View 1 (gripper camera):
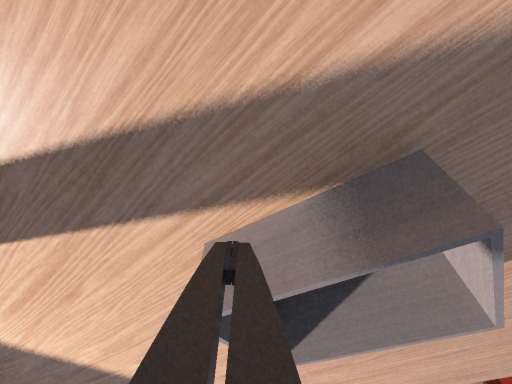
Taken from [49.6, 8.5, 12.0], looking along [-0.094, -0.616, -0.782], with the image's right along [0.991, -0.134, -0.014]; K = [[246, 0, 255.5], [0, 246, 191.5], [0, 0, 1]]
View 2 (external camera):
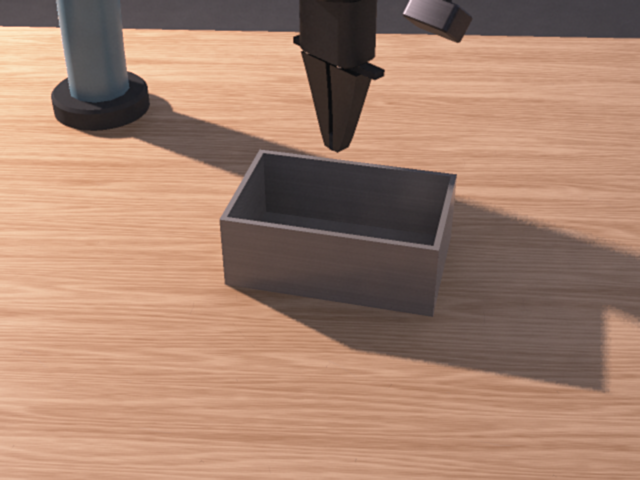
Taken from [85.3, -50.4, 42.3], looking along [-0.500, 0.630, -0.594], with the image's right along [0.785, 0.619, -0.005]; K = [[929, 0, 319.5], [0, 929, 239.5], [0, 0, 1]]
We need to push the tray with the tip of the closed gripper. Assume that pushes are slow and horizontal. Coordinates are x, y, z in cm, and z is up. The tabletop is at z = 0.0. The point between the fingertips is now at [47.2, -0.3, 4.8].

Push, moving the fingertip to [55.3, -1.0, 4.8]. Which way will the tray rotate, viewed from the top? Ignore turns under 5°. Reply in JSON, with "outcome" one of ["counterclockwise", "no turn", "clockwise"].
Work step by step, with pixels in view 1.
The push goes from [233, 249] to [415, 245].
In view 1, it goes mostly right.
The center of mass is at [330, 270]. Projected to the push's height, it's at [340, 309].
The push's line passes above the center of mass.
Pushing right, above the center of mass, turns it clockwise.
Answer: {"outcome": "clockwise"}

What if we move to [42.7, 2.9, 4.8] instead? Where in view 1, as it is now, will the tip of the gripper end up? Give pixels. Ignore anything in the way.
[105, 206]

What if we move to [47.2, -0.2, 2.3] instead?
[236, 209]
